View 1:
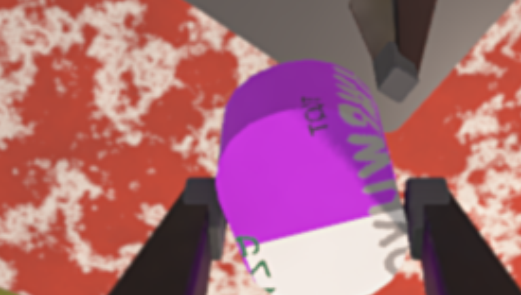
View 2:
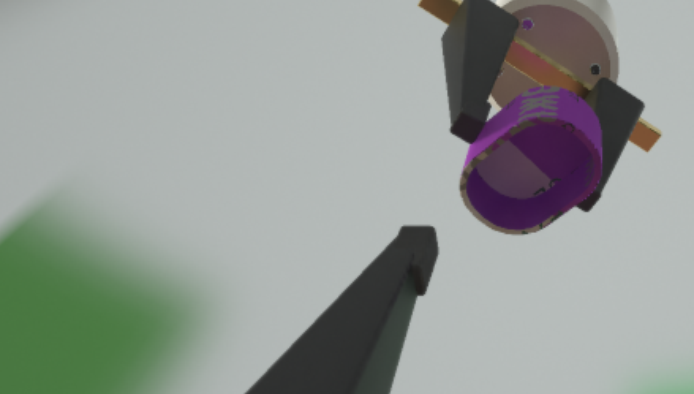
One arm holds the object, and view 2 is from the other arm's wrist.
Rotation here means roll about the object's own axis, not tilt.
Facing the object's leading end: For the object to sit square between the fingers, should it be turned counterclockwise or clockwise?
Counterclockwise

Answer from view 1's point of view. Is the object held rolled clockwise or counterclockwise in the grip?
Counterclockwise

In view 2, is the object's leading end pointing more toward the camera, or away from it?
Toward

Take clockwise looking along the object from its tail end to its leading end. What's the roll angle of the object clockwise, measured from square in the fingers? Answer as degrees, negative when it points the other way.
-15
